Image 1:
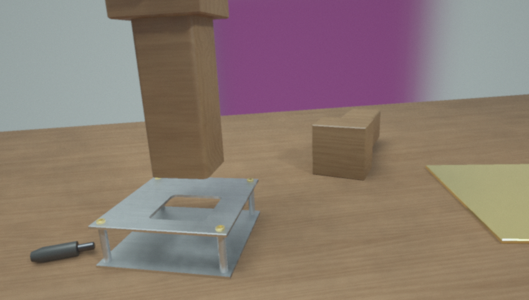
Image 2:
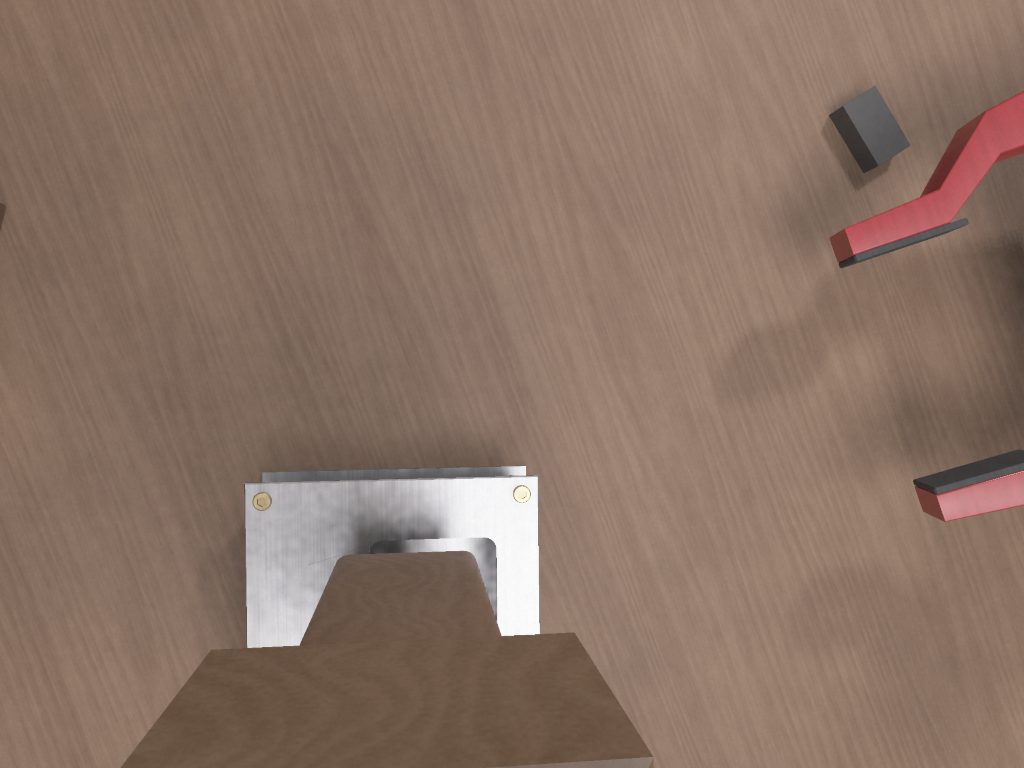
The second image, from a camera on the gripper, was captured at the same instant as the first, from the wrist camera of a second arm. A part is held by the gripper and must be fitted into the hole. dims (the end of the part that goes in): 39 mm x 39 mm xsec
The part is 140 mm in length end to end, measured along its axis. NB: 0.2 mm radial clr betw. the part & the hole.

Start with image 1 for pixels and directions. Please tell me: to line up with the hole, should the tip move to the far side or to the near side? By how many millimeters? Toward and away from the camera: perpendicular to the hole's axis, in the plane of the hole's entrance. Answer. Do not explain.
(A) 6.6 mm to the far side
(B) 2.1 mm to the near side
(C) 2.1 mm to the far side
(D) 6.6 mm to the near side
D
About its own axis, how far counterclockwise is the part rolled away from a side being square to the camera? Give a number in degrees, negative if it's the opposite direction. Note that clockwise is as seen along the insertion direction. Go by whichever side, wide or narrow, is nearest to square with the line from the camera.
-24.2
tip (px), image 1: (190, 168)
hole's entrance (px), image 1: (187, 206)
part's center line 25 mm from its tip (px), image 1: (186, 133)
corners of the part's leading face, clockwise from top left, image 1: (150, 177), (175, 159), (225, 160), (207, 179)
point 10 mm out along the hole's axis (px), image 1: (185, 193)
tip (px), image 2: (407, 623)
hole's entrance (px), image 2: (434, 602)
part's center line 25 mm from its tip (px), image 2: (405, 654)
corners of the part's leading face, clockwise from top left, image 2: (334, 555), (476, 550), (478, 689), (336, 697)
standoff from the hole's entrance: 25.4 mm
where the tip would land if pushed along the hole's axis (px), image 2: (408, 598)
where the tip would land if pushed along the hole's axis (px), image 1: (193, 202)
